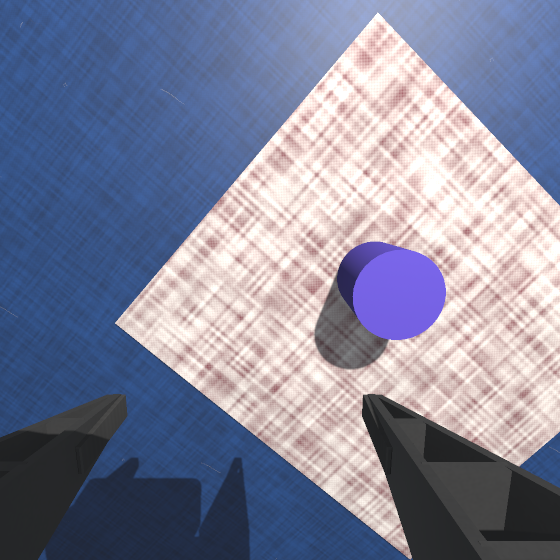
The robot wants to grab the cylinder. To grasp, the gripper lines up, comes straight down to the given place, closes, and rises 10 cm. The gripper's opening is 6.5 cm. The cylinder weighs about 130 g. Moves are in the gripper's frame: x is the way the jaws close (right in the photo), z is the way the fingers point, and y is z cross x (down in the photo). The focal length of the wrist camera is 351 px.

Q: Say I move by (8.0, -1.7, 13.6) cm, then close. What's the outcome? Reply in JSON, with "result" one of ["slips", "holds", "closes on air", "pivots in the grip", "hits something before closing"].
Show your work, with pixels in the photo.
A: Open fingertips: (337, 267) and (438, 267)
Their height above the table: 3.7 cm
Way in: clear.
The fingers overlap it by 2.2 cm from their tips.
Width at the pads: 5.0 cm
Once gripped, the pads press on it about 20° from head-on.
Weight: about 130 g
Center of mass: (384, 285), 1.4 cm horizontally from the middle of where it's gripped
The pads can hold that.
Answer: {"result": "holds"}
